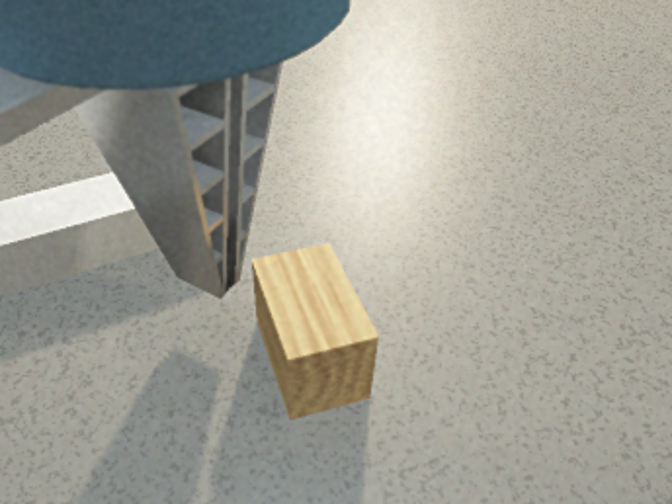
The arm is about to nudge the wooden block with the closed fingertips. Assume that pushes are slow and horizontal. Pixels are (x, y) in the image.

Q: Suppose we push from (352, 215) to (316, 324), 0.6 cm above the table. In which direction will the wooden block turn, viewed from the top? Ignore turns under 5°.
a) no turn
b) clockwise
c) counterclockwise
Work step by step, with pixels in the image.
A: In the image, it goes mostly down.
The center of mass is at (310, 328). Projected to the push's height, it's at (310, 345).
The push's line passes through the center of mass.
Pushing down, through the center of mass, slides it with almost no turn.
Answer: a
